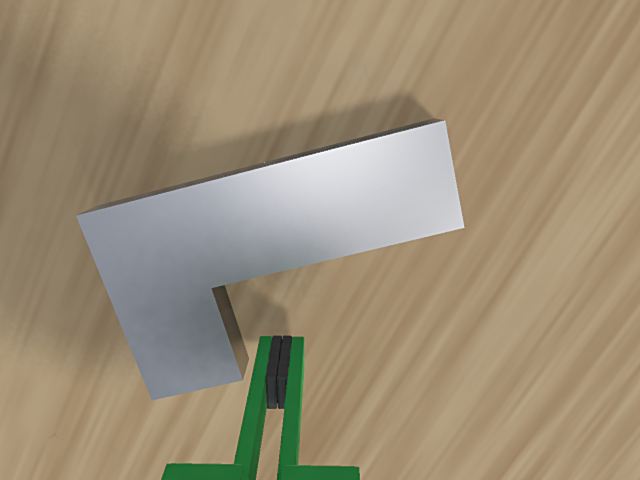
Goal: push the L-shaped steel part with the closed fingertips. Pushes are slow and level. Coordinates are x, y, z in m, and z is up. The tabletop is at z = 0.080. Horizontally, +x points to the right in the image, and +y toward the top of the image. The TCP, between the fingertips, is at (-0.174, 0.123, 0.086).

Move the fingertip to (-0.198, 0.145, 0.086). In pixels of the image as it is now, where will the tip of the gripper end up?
(177, 268)

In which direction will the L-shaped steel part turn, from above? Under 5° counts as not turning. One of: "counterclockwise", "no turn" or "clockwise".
clockwise

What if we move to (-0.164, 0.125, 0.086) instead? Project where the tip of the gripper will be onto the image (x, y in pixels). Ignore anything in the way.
(322, 342)
